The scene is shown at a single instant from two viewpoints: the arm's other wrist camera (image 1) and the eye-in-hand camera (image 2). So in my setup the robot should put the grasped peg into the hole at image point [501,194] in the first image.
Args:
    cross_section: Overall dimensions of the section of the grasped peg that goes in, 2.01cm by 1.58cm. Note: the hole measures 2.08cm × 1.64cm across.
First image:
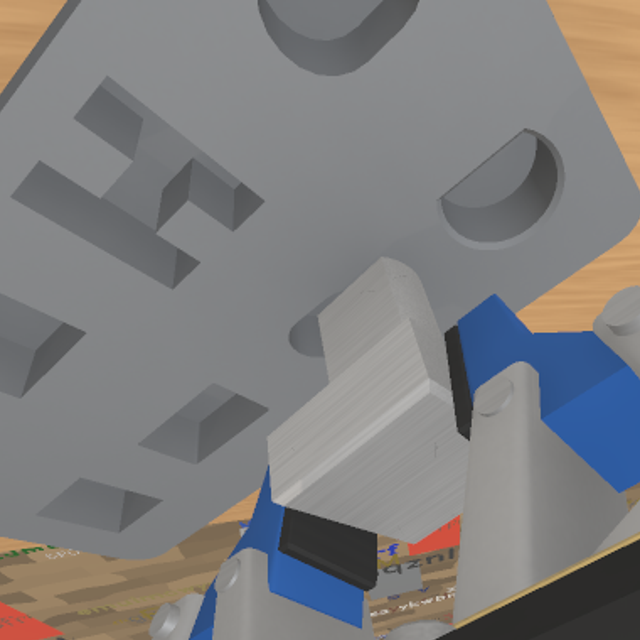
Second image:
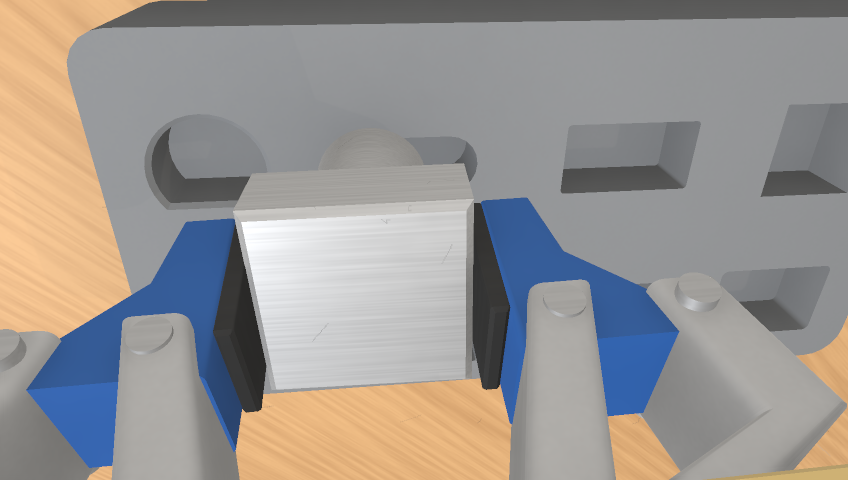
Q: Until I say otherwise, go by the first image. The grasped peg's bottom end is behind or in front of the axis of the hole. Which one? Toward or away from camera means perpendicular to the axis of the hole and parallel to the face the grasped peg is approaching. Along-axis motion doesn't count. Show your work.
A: The first image: tip at (370, 300), hole at (501, 194)
The second image: tip at (372, 177), hole at (209, 173)
Let g be the gap along the axis, d the offset away from the first image's camera, and s the offset to the right in the first image
s ≈ -28.1 mm
In the first image it looks 4.3 mm out along the axis: 0.59 g + 0.79 d + 0.19 s = 4.3
In the second image it looks -13.1 mm out along the axis: 0.44 g - 0.88 d + 0.17 s = -13.1
Solving: g = 2.2 mm, d = 10.6 mm
Answer: behind

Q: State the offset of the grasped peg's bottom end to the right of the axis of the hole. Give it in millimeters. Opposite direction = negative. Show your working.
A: Tip at (370, 300), hole at (501, 194)
Gap along the axis ≈ 2.4 mm
Pushed straight in, it lands at (368, 292)
Its miss has a component of 156.2 px to the left
Scale that way ≈ 5.56 px/mm
Offset = 156.2 / 5.56 = 28.1 mm
Answer: -28.1

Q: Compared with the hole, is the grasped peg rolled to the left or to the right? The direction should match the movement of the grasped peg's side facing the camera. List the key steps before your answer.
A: Across its tip, its midline runs from (337, 330) to (405, 268)
Matched to the hole, that would run from (336, 329) to (406, 269)
So it's rolled about 2° to the left
Answer: left

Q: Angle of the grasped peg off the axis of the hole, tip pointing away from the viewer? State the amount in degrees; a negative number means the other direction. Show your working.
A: If it were straight, the grasped peg would be seen about 41° from end-on
It's seen about 39° from end-on
Its tail end leans 41 - 39 = 2° toward the viewer, so its tip points away from the viewer
Answer: 2

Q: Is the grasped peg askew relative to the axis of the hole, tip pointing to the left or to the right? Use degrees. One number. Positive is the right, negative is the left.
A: -3

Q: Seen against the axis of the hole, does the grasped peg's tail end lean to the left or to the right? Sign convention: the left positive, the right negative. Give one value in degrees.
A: -3
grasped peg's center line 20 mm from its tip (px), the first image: (391, 376)
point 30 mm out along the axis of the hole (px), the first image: (560, 312)
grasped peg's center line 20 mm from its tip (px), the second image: (368, 228)
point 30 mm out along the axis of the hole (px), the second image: (165, 256)
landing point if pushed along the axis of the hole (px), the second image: (371, 173)
